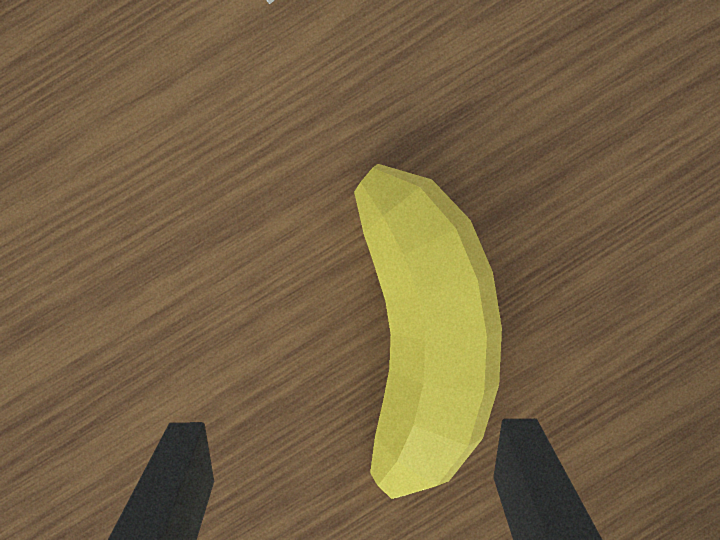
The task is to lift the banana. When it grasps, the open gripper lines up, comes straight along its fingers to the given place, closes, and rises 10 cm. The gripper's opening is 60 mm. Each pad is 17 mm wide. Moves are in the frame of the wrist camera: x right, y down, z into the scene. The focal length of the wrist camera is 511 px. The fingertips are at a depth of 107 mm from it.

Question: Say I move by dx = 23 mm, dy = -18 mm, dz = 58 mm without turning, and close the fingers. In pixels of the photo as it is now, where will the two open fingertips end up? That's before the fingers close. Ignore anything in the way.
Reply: (333, 331) and (519, 329)

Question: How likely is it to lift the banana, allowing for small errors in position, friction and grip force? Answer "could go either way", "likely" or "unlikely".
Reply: likely
